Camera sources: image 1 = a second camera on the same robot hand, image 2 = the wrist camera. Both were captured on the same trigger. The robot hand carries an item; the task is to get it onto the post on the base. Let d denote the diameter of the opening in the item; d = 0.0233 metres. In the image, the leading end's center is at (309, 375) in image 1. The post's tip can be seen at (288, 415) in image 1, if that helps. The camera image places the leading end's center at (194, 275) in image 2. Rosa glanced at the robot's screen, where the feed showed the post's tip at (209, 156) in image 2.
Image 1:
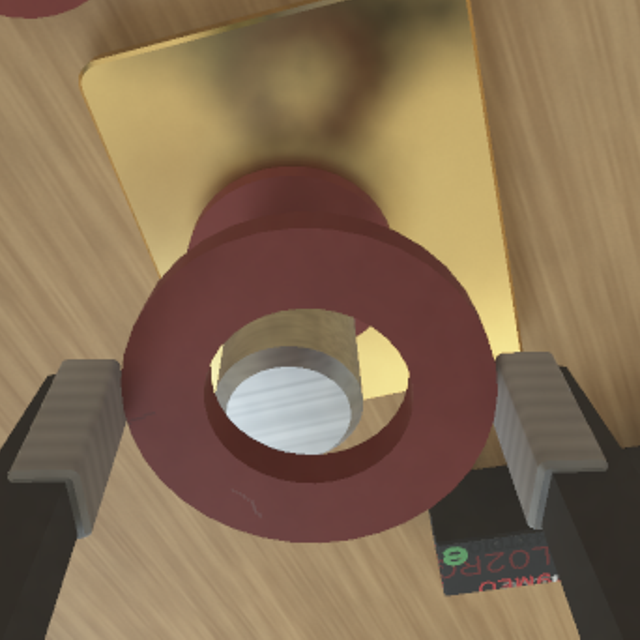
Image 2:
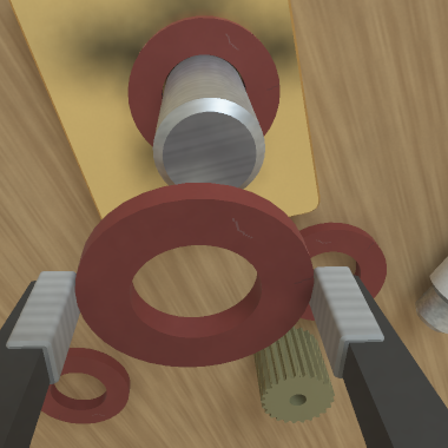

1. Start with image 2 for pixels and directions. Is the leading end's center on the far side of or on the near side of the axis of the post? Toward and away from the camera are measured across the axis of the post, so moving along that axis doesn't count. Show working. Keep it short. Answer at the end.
Image 2: leading end at (194, 275), post at (209, 156)
Image 1: leading end at (309, 375), post at (288, 415)
Let g be the gap along the axis, d the offset away from image 2's camera, and s the offset to the right in image 2
s ≈ -3.7 mm
In image 2 it looks 21.6 mm out along the axis: 0.42 g + 0.91 d + 0.05 s = 21.6
In image 1 it looks -4.6 mm out along the axis: 0.7 g - 0.72 d + 0.05 s = -4.6
Solving: g = 12.4 mm, d = 18.2 mm
Answer: far side
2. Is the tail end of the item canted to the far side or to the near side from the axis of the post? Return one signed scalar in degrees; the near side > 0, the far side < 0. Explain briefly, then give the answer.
If it were straight, the item would be seen about 40° from end-on
It's seen about 46° from end-on
Its tail end leans 46 - 40 = 6° to the far side, so its leading end points to the near side
Answer: -6
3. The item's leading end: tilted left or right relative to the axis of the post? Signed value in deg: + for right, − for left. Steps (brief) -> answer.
Leading end at (194, 275)
10 mm back along its center line: (197, 320)
If it were straight, that would be at (195, 315)
The difference has a component of 2.1 px right
At about 6.08 px/mm, that's 2.1 / 6.08 = 0.3 mm
Its tail end leans asin(0.3 / 10) = 2° that way, so its leading end points left
Answer: -2
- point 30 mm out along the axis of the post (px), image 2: (218, 252)
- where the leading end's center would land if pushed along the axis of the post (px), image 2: (194, 235)
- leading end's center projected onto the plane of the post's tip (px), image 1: (308, 311)
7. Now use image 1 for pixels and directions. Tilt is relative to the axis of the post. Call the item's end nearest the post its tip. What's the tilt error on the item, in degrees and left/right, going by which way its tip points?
2° right
